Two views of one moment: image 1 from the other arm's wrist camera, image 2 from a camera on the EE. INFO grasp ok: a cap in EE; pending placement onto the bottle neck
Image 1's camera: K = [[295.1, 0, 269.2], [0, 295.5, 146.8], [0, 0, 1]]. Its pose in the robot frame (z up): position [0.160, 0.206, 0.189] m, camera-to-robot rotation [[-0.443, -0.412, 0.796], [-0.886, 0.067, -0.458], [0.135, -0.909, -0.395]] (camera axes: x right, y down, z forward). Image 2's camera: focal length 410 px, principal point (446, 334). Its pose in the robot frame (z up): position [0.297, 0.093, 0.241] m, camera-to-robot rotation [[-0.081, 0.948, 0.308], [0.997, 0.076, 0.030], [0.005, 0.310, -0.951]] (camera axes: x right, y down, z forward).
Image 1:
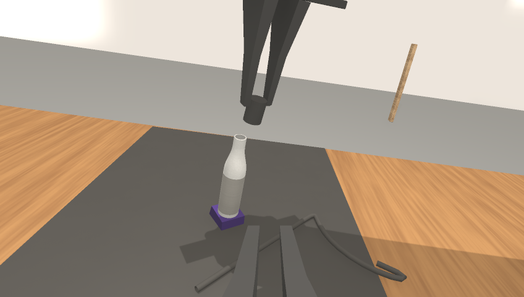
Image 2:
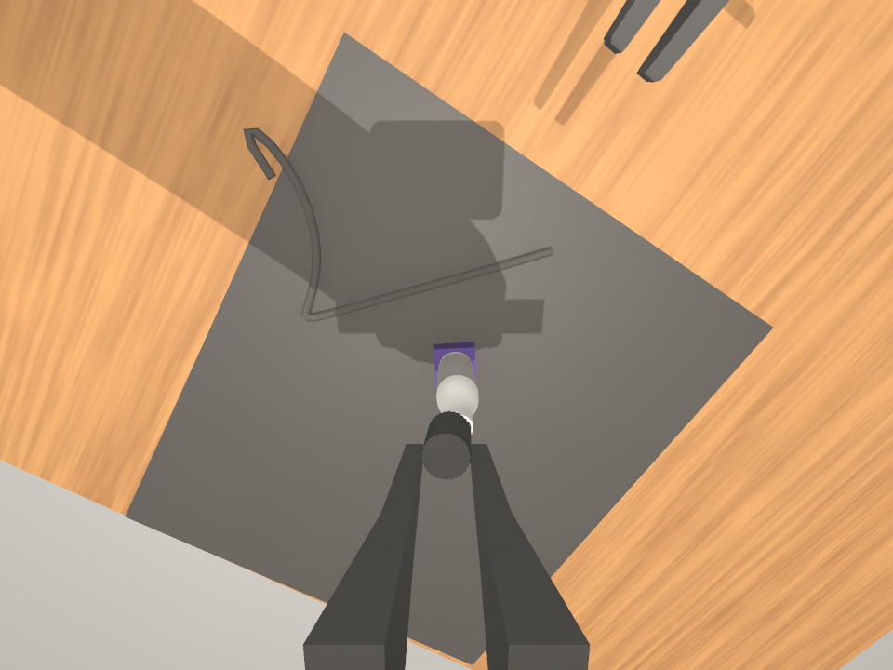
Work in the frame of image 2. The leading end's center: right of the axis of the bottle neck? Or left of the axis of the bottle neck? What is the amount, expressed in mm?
4.1 mm left
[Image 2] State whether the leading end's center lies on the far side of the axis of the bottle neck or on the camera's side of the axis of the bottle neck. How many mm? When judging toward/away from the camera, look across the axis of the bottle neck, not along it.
7.5 mm to the camera's side
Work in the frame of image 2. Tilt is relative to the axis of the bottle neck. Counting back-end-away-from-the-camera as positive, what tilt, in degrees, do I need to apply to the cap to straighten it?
3 degrees
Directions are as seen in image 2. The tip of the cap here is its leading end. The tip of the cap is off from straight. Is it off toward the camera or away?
away
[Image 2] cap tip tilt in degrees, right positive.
4
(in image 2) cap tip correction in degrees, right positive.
-4
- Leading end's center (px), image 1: (252, 120)
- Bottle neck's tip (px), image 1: (240, 137)
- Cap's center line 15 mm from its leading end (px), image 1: (256, 104)
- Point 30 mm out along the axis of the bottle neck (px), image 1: (245, 106)
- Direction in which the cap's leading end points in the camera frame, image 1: [-0.28, 0.84, 0.47]
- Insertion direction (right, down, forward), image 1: [-0.19, 0.86, 0.47]
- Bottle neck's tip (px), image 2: (459, 427)
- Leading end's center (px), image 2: (449, 431)
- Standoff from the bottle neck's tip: 19.3 mm
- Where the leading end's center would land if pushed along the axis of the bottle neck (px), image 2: (449, 411)
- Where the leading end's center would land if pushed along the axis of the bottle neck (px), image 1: (248, 140)
